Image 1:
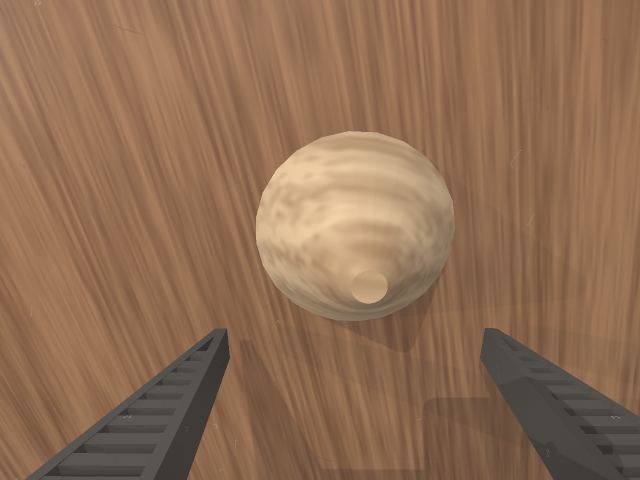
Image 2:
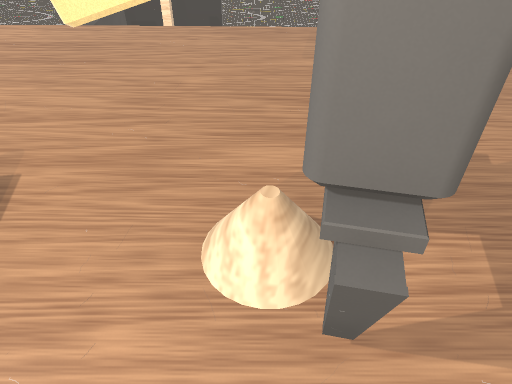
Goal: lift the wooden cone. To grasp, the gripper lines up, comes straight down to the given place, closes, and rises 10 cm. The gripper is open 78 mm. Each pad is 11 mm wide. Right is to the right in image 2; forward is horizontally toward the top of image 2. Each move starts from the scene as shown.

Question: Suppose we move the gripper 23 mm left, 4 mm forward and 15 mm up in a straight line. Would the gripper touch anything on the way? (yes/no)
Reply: no

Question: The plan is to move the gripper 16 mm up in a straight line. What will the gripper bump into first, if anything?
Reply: Nothing

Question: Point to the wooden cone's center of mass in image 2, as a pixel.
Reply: [268, 235]

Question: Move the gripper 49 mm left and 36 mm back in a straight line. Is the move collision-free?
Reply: No
